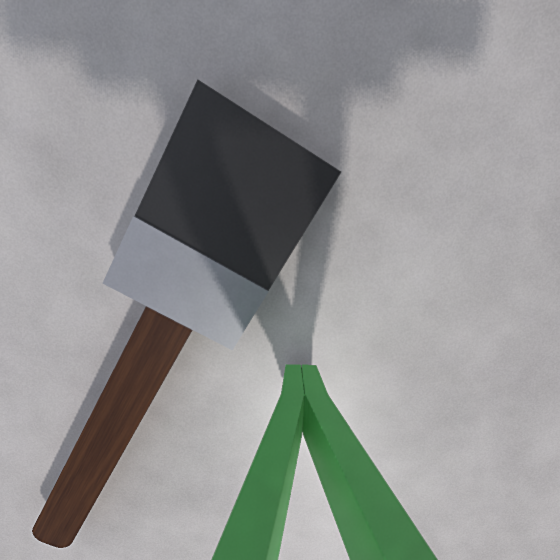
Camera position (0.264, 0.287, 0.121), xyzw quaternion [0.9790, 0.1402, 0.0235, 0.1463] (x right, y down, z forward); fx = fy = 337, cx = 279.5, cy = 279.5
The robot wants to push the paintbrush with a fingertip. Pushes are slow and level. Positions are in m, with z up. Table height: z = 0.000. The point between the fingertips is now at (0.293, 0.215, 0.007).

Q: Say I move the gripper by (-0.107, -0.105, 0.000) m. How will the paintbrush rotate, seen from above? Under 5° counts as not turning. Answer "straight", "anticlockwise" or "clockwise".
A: clockwise

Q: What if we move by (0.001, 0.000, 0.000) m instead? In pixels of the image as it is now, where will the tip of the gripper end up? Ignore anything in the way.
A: (302, 384)

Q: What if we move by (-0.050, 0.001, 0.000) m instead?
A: (175, 349)

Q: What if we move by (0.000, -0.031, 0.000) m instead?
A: (278, 445)
